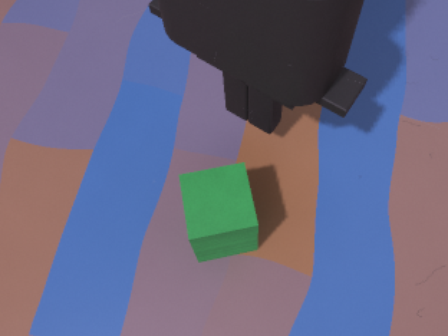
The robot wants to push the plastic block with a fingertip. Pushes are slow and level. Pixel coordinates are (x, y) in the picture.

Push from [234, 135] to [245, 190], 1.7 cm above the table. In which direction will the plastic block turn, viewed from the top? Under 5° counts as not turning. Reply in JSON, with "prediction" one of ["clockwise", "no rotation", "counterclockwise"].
{"prediction": "clockwise"}
